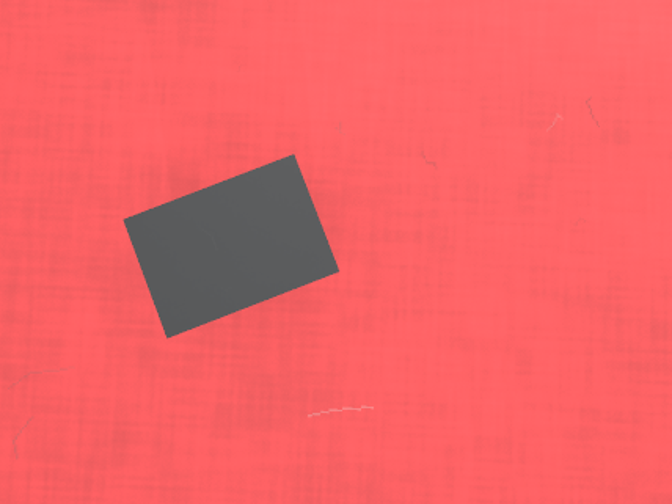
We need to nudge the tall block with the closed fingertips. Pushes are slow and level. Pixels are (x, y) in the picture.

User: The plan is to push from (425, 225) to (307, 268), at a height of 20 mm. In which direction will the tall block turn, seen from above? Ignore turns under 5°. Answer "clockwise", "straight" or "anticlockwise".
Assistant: clockwise
